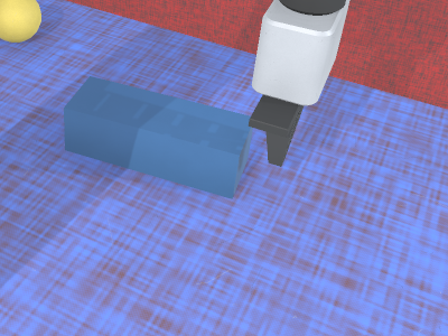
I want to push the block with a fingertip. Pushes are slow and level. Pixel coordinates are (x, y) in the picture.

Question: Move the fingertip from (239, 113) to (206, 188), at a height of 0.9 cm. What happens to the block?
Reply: It slides, and turns clockwise by about 45° (seen from above).
